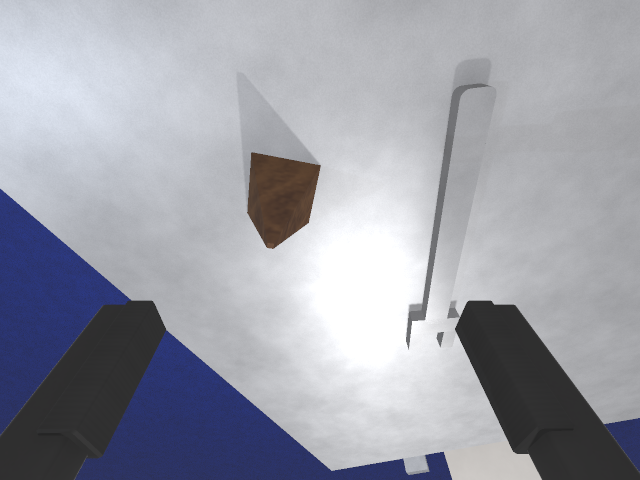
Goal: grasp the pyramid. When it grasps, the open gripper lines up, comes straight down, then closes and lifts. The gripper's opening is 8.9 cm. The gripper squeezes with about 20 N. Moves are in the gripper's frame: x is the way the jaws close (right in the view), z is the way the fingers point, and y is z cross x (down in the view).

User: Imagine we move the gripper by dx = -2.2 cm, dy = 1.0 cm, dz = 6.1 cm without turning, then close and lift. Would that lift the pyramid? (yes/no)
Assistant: no

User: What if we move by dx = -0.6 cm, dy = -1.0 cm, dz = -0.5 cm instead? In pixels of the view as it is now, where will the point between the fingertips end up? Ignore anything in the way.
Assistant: [287, 304]

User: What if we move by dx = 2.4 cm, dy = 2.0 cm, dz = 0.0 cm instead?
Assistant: [384, 354]
